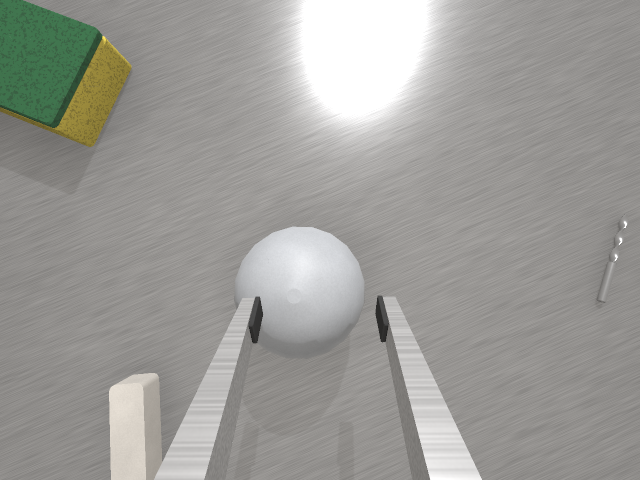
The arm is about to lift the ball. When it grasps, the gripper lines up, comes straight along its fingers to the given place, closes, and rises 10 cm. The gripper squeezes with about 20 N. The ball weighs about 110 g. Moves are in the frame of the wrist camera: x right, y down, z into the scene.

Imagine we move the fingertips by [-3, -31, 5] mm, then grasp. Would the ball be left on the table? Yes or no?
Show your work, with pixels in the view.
Open fingertips: [257, 232] and [367, 231]
Their height above the table: 71 mm
Way in: clear.
Between the pads: nothing. They close 5 mm to the side of it.
Answer: Yes

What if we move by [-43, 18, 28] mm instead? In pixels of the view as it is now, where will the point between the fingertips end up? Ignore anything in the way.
[236, 326]

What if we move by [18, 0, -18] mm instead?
[367, 315]
